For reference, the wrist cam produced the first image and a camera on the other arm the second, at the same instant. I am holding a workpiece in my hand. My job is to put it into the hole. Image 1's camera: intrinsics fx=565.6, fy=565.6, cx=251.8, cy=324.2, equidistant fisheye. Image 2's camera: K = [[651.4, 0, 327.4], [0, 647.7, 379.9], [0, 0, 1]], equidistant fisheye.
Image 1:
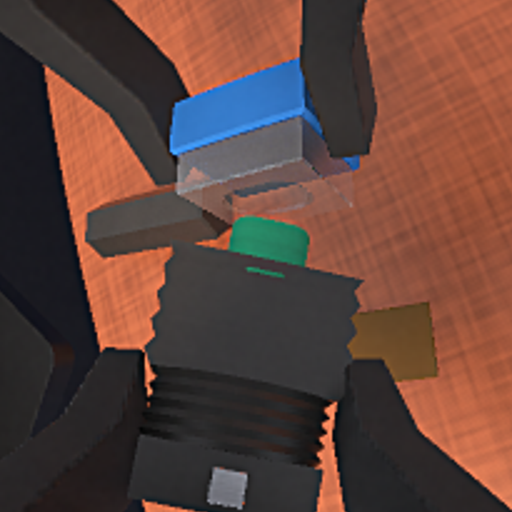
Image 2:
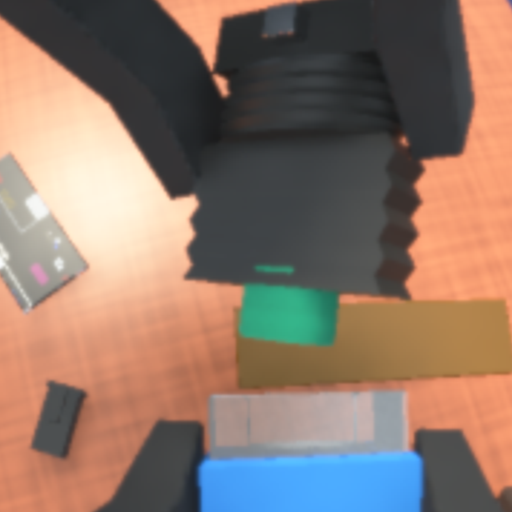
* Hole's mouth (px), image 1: (267, 200)
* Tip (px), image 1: (271, 231)
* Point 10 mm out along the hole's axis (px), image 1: (267, 243)
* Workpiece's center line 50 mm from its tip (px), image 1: (224, 477)
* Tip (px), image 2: (286, 340)
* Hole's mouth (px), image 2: (300, 393)
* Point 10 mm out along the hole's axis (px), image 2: (299, 334)
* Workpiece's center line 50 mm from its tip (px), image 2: (318, 54)
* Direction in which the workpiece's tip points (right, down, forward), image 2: [-0.11, 0.99, 0.10]
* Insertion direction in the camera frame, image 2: [0.03, 1.00, -0.02]
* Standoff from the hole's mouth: 8.8 mm
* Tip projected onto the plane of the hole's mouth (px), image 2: (287, 393)
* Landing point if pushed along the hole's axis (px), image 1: (271, 193)
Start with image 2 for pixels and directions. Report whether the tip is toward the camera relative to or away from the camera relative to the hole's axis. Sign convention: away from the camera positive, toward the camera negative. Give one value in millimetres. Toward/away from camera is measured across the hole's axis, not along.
-2.8
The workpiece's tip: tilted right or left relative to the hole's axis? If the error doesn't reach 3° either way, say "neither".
Left
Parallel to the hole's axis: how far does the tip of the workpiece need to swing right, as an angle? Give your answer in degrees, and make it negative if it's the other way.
+7
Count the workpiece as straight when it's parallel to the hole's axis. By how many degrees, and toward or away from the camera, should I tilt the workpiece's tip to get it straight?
8 degrees, toward the camera.
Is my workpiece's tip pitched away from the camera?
Yes.
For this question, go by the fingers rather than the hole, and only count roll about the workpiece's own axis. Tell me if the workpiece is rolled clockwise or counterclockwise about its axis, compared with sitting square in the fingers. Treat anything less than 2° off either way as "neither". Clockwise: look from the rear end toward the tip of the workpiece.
Clockwise
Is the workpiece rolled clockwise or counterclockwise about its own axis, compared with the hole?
Clockwise
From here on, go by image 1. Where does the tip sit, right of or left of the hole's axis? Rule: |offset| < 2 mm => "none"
none
